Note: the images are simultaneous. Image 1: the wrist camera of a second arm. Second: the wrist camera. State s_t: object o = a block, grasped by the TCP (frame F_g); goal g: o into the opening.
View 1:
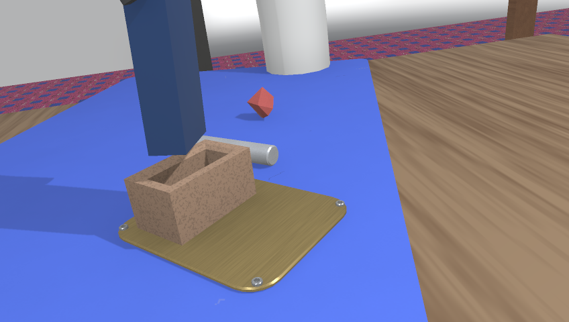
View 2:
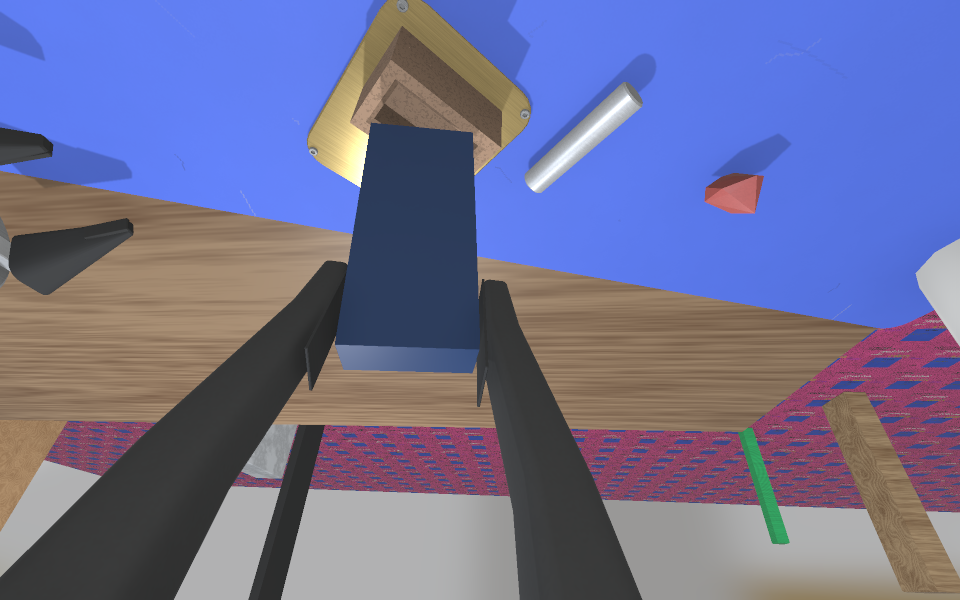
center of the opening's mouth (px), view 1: [189, 162]
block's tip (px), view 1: [179, 142]
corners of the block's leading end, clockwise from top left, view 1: [148, 156], [174, 132], [206, 131], [186, 154]
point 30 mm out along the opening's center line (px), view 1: [176, 99]
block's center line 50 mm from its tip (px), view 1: [163, 26]
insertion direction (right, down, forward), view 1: [0.11, 0.91, 0.40]
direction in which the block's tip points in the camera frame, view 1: [0.05, 0.94, 0.33]
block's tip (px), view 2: [422, 146]
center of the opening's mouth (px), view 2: [426, 135]
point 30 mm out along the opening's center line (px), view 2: [417, 187]
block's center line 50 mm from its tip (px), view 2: [415, 253]
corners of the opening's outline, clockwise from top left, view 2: [397, 86], [478, 148], [451, 175], [373, 121]
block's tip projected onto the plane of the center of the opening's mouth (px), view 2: [425, 129]
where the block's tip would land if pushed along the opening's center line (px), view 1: [184, 163]
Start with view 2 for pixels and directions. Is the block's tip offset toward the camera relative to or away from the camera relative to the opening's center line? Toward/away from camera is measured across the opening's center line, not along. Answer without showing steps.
toward
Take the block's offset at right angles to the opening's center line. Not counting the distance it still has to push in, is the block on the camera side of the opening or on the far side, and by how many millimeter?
On the camera side, 2.2 mm.
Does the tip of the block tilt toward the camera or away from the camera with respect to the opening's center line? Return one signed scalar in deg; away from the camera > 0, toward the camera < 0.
-2.0
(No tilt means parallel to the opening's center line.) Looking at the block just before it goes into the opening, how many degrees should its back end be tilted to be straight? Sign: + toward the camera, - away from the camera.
+2.0°
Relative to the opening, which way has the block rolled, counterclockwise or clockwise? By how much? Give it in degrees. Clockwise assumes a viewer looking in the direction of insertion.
counterclockwise, 32.6 degrees
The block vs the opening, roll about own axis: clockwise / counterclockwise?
counterclockwise
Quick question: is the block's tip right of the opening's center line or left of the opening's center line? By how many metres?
left, 0.0010 m
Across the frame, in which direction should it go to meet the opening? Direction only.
right
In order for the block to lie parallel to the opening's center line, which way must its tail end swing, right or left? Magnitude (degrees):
left, 4.9 degrees
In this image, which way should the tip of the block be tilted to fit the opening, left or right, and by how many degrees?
Right, 4.9 degrees
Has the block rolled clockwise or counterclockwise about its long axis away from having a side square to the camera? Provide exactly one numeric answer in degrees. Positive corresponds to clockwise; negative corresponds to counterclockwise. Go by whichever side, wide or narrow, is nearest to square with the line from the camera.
-1.5
